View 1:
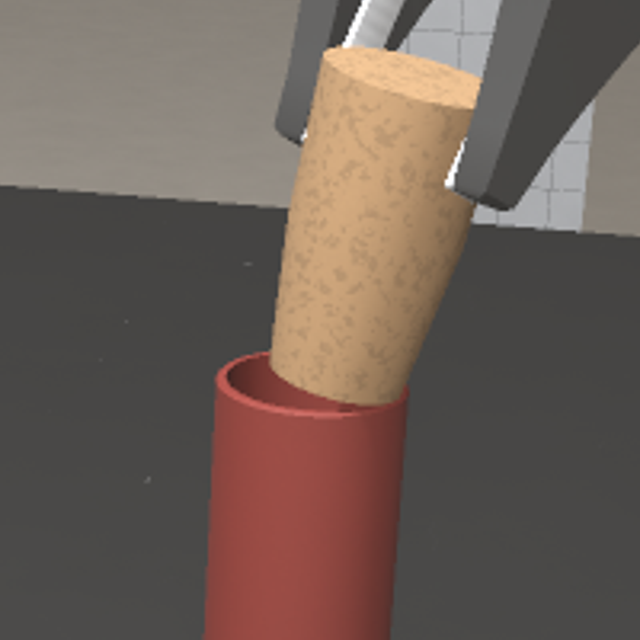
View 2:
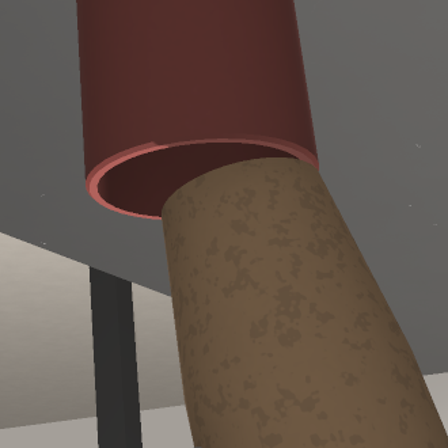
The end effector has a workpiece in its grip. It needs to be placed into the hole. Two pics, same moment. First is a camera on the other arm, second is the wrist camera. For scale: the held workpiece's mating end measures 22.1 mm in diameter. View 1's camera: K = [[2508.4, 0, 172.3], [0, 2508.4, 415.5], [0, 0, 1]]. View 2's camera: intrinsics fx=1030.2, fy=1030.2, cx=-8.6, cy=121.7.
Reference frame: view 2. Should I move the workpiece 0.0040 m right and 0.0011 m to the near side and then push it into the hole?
No. That move goes the wrong way. Swing the workpiece's tail end 9° left and 5° to the far side, pivoting on its tip. Shift the workpiece 0.0040 m left and 0.0011 m to the near side. Then slide it straight in.
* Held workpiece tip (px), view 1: (335, 376)
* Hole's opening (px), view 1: (312, 380)
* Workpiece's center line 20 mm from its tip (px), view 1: (375, 229)
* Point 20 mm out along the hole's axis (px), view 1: (321, 230)
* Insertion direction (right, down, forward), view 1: [-0.04, 0.94, 0.35]
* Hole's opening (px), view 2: (200, 183)
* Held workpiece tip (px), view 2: (240, 198)
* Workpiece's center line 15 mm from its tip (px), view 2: (281, 330)
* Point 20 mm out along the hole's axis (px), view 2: (219, 369)
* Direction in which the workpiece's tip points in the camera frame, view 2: [-0.15, -0.84, 0.53]
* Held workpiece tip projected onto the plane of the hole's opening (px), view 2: (238, 183)
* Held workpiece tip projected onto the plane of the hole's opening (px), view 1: (334, 389)
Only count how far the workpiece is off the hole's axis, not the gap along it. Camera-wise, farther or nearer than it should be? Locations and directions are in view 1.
Nearer
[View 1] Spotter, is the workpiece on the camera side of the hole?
Yes
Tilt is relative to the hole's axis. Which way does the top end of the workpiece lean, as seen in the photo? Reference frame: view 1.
Right
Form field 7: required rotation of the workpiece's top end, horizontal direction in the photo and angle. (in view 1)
Left, 11°
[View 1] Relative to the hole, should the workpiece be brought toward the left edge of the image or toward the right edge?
It should be brought toward the left edge.
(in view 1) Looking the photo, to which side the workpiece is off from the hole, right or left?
Right
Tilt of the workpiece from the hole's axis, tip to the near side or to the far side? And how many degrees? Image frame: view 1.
0°
